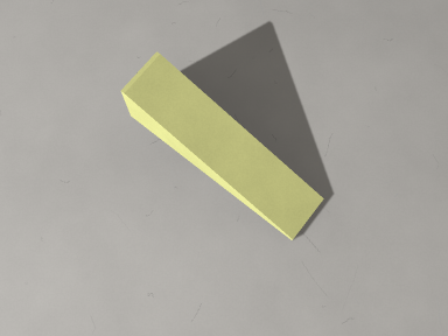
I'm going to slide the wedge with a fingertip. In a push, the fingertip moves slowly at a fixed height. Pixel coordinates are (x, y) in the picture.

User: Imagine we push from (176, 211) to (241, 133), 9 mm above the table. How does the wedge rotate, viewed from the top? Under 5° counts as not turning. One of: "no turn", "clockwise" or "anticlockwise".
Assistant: anticlockwise
